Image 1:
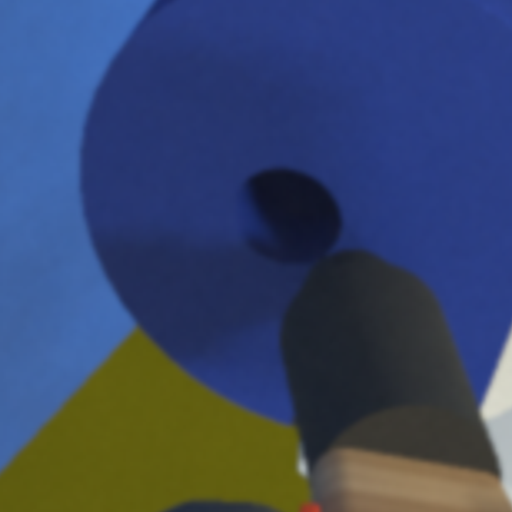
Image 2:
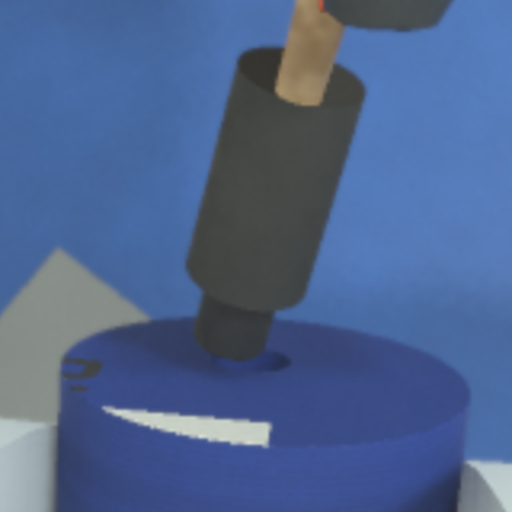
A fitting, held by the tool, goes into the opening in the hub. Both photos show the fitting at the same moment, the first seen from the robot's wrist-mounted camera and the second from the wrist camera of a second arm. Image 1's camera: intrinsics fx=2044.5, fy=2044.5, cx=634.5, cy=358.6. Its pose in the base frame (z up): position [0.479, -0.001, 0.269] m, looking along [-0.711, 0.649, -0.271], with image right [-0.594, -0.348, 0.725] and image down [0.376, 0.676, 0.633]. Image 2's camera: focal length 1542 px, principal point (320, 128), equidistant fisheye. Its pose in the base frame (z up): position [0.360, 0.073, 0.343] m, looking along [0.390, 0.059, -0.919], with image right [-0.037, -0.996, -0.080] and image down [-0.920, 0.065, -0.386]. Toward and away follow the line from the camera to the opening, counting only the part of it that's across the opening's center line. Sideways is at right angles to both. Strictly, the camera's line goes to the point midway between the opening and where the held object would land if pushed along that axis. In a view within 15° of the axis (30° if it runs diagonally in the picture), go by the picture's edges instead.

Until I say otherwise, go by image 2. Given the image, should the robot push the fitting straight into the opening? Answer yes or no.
No. Swing the fitting's back end 10 degrees left and 17 degrees farther from the camera, pivoting on its tip. Shift the fitting 2 mm right and 5 mm farther from the camera. Then guide it straight in.
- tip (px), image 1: (350, 291)
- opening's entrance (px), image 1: (287, 217)
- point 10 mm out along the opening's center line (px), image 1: (251, 295)
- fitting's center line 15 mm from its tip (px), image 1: (382, 399)
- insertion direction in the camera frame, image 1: [0.08, -0.54, 0.84]
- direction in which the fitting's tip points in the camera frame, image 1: [-0.25, -0.45, 0.86]
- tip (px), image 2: (228, 339)
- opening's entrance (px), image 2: (250, 359)
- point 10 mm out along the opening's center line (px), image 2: (258, 250)
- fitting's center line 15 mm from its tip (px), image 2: (270, 189)
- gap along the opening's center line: 3 mm
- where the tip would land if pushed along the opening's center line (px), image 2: (226, 376)
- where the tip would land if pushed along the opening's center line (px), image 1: (359, 266)
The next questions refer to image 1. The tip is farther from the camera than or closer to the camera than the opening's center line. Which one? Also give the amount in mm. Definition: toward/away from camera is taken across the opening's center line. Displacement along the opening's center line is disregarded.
1 mm farther
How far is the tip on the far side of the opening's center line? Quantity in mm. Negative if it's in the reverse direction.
1
